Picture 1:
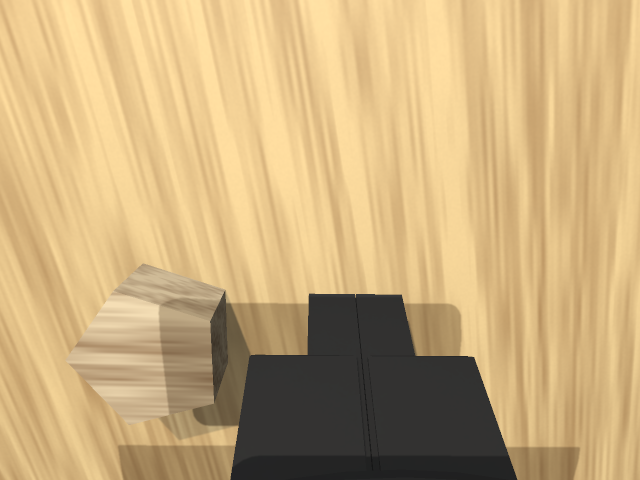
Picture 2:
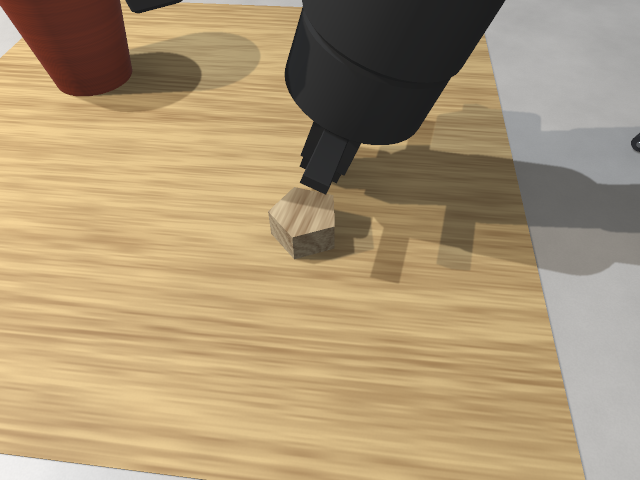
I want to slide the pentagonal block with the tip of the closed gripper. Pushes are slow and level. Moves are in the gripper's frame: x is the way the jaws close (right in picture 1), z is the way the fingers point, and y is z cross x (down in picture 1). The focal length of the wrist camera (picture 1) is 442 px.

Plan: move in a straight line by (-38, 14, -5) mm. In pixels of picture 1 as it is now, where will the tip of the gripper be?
(199, 374)

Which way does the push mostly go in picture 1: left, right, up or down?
left

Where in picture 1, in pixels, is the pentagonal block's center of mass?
(159, 342)

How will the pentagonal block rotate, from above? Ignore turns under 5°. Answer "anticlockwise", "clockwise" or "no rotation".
clockwise
